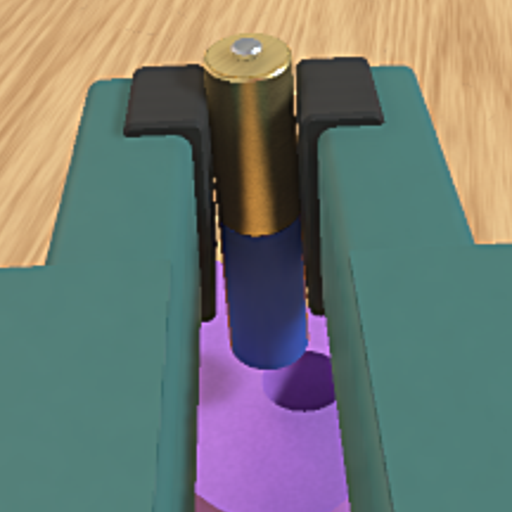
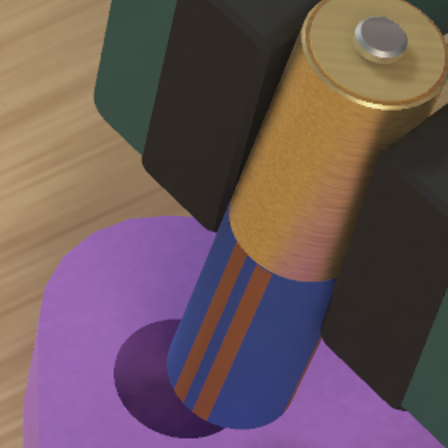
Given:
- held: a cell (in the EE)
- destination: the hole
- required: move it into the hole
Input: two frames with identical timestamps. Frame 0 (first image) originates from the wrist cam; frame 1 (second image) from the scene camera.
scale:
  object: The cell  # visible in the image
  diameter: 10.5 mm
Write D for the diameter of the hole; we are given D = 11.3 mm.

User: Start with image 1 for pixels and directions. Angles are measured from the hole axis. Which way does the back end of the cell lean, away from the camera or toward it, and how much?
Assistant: Toward the camera, 6 degrees.
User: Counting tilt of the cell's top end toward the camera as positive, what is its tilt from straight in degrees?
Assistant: 6°
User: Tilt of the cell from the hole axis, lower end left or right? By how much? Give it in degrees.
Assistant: right, 1 degree
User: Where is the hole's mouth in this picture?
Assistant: x=303, y=379
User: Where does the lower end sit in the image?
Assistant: x=269, y=340
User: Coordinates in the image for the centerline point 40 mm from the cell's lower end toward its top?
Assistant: x=249, y=83
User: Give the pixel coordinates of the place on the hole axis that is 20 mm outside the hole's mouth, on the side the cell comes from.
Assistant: x=298, y=251
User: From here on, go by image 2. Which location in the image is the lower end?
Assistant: x=230, y=375
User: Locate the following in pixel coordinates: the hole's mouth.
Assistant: x=181, y=378
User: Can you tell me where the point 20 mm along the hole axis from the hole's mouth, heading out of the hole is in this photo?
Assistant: x=215, y=253
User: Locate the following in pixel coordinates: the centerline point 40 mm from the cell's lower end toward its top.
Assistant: x=362, y=79
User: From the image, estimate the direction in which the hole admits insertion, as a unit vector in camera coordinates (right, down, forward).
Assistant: [0.01, 0.59, 0.81]
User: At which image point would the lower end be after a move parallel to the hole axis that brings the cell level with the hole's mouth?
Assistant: x=218, y=414
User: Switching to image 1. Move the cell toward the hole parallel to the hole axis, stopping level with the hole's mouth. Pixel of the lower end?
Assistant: x=271, y=381
